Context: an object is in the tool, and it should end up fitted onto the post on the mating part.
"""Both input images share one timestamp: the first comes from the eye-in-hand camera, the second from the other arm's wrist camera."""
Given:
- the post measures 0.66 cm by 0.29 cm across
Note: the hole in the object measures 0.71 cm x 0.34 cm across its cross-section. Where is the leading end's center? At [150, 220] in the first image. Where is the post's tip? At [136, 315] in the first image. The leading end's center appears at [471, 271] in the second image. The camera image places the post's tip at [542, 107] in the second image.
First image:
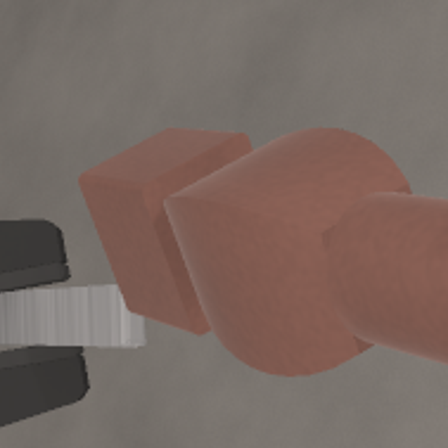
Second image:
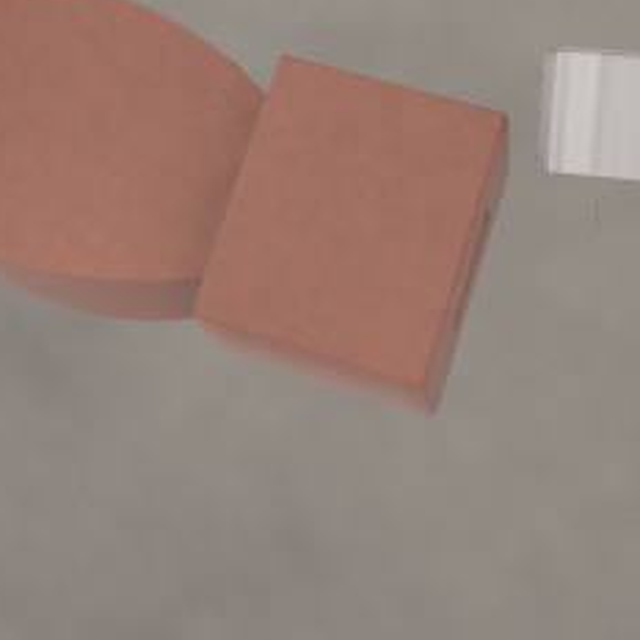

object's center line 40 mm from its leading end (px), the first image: [418, 275]
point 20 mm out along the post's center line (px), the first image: [247, 312]
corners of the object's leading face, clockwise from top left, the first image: [74, 176], [173, 124], [222, 262], [128, 315]
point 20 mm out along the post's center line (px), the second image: [195, 78]
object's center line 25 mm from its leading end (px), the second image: [68, 152]
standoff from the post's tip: 3.3 mm
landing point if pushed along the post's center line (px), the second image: [530, 277]
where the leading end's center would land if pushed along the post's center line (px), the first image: [134, 222]
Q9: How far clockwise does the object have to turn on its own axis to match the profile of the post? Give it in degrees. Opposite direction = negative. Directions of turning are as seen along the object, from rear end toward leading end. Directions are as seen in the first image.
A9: 27
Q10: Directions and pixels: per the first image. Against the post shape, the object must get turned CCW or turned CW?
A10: CW
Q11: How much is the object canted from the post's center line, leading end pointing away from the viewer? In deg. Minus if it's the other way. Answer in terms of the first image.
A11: 1
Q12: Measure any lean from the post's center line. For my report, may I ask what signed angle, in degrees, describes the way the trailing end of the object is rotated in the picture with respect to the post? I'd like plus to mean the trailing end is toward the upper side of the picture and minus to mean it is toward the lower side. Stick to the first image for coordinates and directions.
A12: -10°
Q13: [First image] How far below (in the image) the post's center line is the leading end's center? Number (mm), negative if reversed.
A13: -9.6
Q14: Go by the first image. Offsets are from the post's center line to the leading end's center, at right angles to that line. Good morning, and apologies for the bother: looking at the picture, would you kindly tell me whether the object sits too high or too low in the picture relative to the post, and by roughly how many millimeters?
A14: Too high, by 9.6 mm
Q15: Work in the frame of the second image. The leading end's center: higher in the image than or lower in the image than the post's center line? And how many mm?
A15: lower, 9.4 mm
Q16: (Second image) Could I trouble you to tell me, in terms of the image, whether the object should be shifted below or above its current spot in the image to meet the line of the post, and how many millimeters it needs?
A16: Above, 9.4 mm
